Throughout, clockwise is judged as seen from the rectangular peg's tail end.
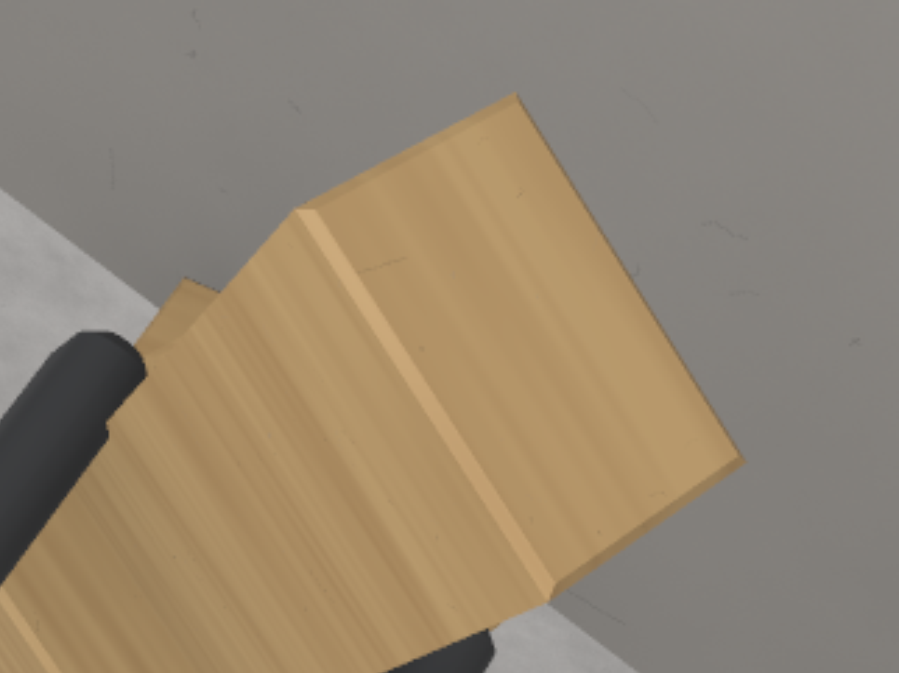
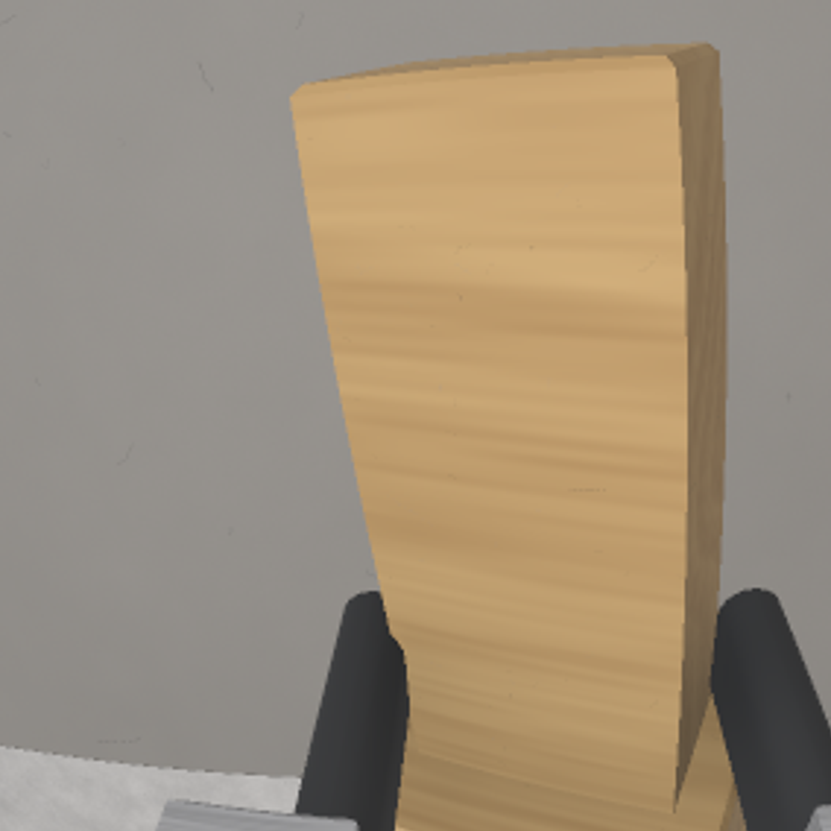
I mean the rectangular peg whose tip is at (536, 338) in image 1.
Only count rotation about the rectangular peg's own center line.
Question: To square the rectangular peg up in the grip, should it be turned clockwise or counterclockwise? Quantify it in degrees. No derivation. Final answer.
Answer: clockwise, 22 degrees
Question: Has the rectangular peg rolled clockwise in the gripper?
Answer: no
